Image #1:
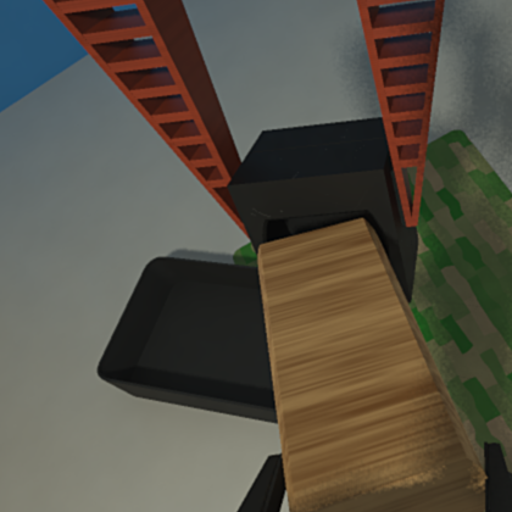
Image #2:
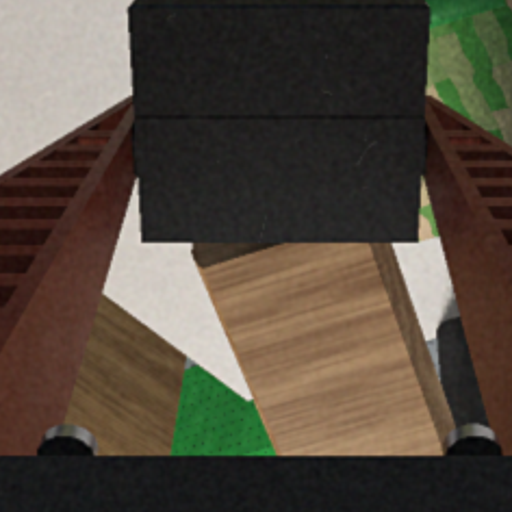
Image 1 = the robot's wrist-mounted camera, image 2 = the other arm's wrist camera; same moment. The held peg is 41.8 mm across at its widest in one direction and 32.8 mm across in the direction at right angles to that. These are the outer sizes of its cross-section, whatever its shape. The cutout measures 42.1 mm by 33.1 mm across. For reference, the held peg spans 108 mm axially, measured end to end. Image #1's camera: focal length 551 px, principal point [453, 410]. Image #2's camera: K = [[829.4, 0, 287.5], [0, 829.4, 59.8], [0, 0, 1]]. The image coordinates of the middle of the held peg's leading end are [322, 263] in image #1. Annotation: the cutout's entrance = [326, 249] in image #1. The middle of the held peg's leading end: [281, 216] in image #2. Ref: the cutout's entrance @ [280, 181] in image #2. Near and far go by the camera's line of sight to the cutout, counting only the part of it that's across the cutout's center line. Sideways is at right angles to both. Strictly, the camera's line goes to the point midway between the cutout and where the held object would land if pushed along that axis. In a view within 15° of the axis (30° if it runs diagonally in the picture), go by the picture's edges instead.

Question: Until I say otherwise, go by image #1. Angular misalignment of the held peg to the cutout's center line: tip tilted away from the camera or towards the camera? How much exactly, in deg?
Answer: Away, 11°
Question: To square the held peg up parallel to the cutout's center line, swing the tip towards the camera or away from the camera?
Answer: Towards
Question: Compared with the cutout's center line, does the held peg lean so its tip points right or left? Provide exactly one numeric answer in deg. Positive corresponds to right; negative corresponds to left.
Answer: -16
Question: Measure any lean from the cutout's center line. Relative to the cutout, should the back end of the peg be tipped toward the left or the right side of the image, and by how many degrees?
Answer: Toward the left side, 16 degrees
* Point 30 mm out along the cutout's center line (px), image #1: [309, 301]
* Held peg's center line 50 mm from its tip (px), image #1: [347, 351]
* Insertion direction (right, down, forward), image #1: [0.02, -0.74, 0.67]
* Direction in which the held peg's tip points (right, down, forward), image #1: [-0.30, -0.67, 0.67]
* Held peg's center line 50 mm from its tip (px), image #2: [351, 398]
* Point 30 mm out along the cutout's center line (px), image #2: [281, 302]
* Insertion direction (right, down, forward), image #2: [0.00, -0.95, -0.30]
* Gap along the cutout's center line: 8.5 mm
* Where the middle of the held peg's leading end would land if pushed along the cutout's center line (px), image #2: [281, 181]
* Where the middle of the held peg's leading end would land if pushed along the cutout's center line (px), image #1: [327, 249]
